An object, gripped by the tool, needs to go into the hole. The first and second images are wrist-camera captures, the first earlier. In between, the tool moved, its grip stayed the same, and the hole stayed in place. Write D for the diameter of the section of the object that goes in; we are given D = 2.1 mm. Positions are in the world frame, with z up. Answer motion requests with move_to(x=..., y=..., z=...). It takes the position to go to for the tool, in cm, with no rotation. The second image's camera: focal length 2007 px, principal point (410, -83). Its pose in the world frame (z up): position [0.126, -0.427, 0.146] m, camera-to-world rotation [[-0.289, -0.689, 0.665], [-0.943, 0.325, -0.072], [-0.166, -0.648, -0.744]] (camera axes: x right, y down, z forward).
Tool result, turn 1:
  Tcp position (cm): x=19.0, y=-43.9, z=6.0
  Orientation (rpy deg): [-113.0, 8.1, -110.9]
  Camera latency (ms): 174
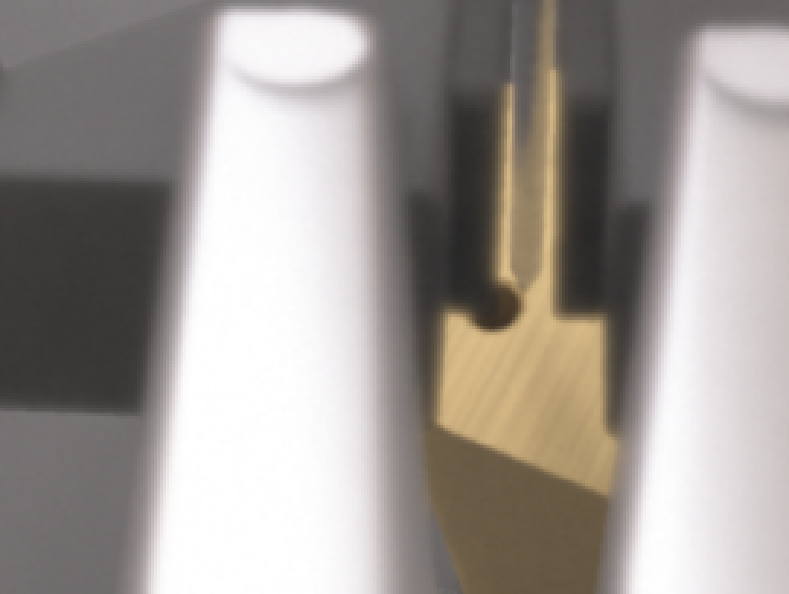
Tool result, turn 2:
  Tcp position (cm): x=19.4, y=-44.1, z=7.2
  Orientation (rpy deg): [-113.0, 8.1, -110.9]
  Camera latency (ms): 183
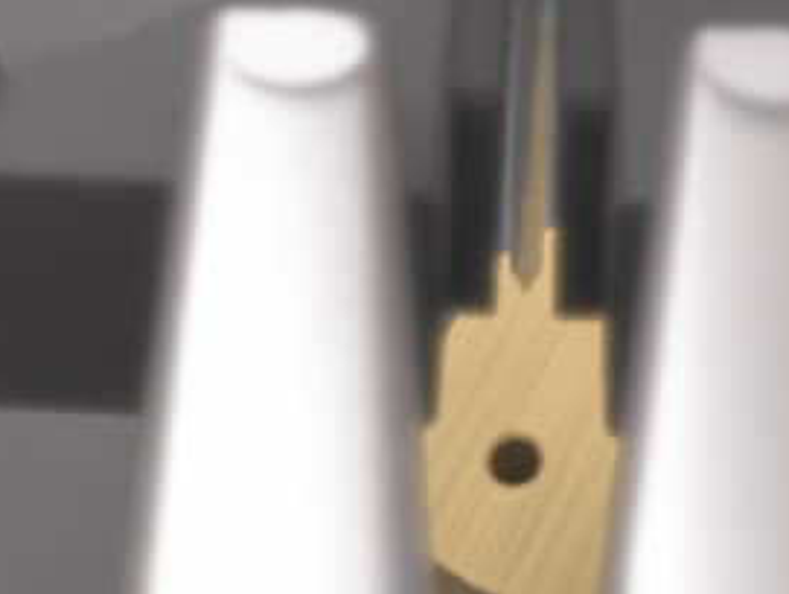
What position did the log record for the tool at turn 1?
x=19.0, y=-43.9, z=6.0
